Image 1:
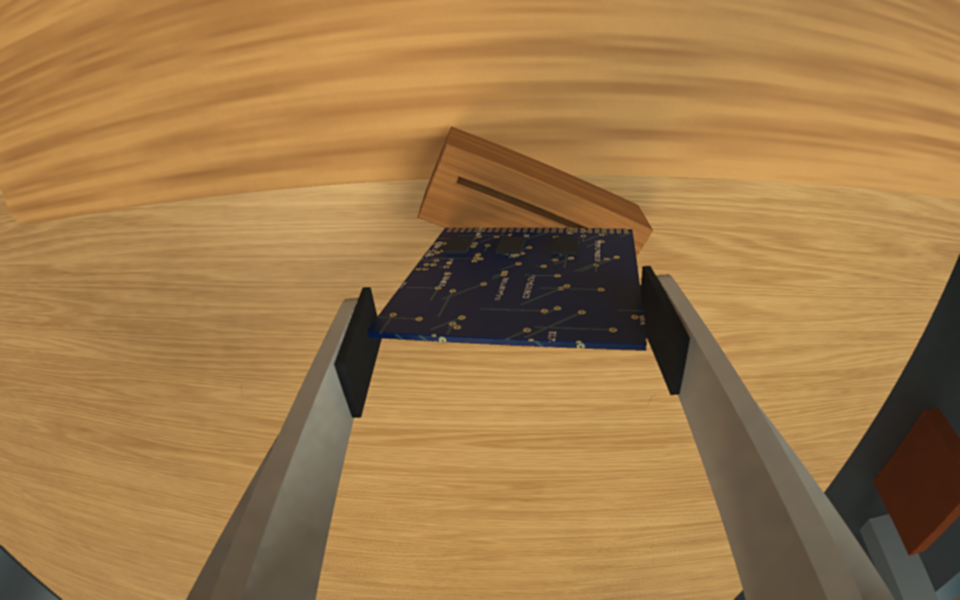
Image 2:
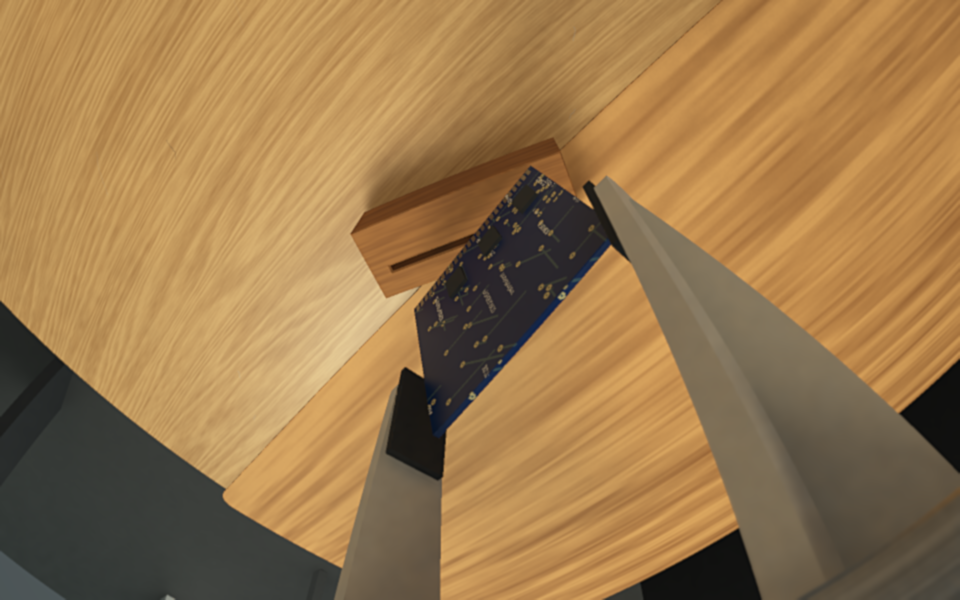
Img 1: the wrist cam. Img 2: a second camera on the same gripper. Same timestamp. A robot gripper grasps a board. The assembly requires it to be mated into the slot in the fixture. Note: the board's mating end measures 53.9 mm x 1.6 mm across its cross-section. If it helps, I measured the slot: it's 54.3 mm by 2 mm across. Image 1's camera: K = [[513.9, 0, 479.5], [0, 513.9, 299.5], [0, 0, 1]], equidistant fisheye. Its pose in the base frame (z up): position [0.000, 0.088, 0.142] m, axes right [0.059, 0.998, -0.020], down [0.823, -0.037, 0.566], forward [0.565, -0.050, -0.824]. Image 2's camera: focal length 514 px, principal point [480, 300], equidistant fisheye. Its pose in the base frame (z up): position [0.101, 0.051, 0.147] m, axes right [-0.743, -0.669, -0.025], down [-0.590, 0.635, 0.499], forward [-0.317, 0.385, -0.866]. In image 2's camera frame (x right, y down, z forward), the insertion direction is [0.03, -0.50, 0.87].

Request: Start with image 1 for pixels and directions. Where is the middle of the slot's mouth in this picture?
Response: [543, 214]

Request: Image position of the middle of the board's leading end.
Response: [536, 229]

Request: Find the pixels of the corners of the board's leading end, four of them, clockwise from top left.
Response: [447, 227], [629, 228], [629, 233], [448, 232]

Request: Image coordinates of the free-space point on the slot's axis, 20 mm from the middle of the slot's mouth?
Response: [549, 246]

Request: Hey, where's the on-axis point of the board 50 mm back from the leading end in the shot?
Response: [506, 320]

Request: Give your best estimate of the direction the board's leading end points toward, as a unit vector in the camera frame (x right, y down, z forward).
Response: [0.22, -0.48, 0.85]

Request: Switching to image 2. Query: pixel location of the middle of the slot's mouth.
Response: [471, 238]

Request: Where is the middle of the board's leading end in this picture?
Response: [472, 240]

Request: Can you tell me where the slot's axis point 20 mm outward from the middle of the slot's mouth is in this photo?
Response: [467, 268]

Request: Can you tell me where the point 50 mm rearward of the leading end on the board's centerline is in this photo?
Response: [513, 321]

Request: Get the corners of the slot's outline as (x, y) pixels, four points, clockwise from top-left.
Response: [390, 265], [554, 205], [556, 211], [393, 271]

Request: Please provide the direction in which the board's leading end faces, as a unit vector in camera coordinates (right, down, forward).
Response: [-0.18, -0.42, 0.89]

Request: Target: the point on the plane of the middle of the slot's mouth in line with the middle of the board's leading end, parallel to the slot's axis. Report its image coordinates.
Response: [473, 230]

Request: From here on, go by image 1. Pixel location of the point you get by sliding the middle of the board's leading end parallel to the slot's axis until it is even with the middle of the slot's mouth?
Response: [534, 218]

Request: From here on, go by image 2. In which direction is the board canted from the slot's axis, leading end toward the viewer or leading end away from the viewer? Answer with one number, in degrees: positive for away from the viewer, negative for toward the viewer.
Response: 6

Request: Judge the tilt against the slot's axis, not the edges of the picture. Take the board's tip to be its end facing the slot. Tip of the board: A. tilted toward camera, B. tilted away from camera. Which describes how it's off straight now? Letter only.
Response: B

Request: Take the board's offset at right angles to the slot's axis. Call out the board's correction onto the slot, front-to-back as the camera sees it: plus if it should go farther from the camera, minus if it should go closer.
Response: +2.8 mm

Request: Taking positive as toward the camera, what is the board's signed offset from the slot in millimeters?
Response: +2.8 mm

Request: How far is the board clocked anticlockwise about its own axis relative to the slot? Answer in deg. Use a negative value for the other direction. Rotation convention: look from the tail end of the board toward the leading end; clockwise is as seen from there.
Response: 28

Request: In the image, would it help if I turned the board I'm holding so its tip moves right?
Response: Yes

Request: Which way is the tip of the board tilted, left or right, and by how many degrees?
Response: Left, 11 degrees

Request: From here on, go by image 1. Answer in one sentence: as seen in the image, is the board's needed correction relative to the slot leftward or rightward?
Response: Its needed correction is rightward.

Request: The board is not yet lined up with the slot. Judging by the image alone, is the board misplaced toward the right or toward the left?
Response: Toward the left
